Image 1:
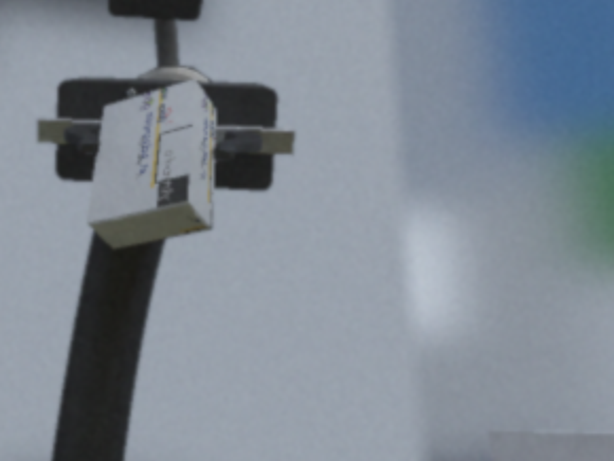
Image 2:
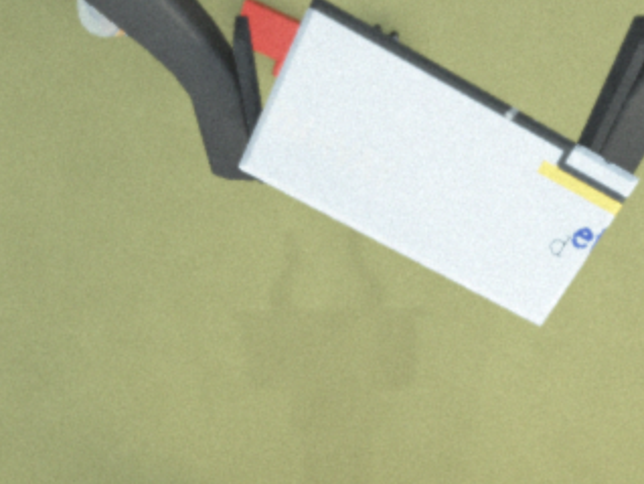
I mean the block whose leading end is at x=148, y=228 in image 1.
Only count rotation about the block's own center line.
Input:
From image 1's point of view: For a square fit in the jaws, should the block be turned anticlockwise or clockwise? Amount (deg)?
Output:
27 degrees clockwise
